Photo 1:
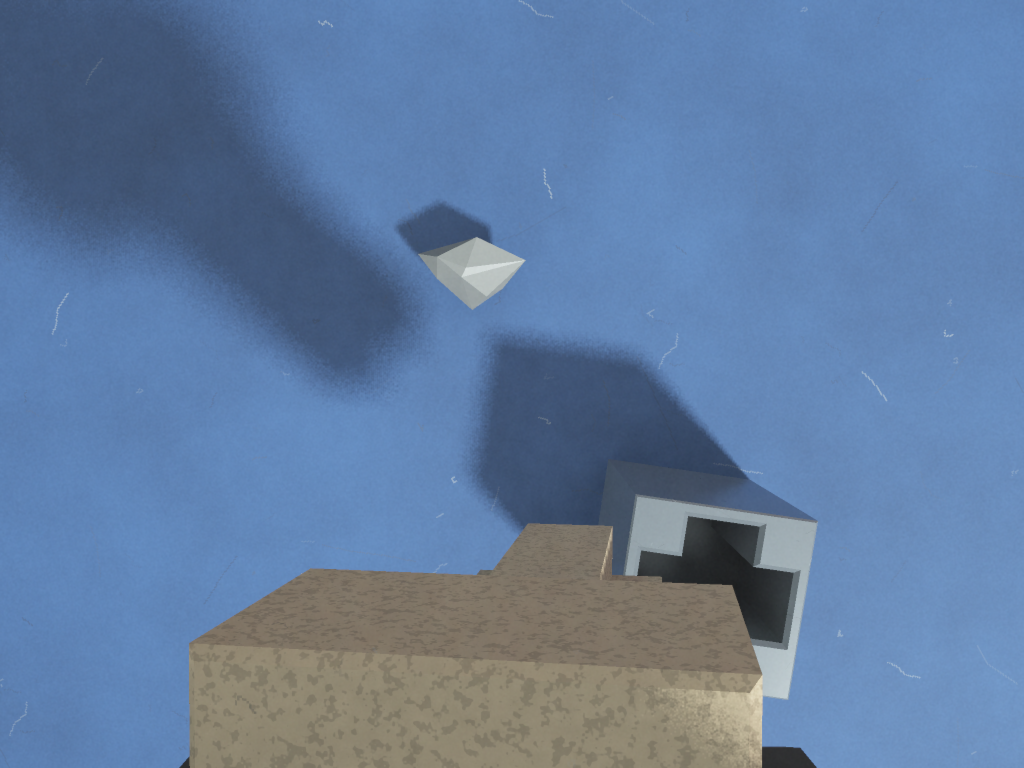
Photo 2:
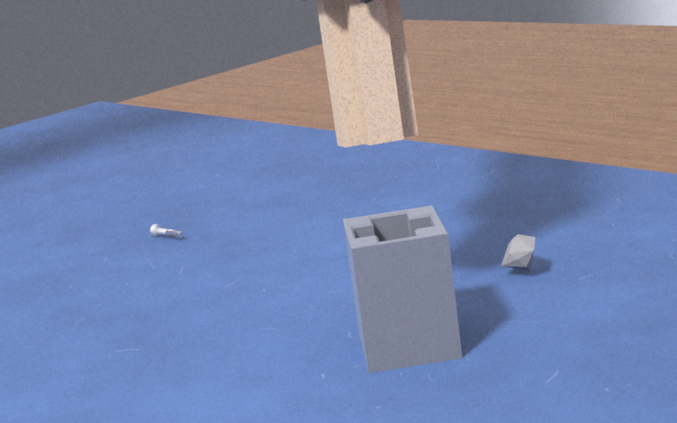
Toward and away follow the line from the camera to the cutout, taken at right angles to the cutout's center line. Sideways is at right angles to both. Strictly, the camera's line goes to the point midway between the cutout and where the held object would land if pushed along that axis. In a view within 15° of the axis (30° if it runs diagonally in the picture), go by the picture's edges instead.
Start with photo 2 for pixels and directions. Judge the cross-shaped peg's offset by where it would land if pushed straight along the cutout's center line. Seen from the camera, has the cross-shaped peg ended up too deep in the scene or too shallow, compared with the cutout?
Too deep
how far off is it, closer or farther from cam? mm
farther, 32 mm
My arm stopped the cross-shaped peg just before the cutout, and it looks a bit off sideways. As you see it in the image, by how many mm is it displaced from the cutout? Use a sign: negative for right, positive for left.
+2 mm
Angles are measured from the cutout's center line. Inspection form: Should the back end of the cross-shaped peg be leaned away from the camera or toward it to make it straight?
The back end should be leaned 9° toward the camera.
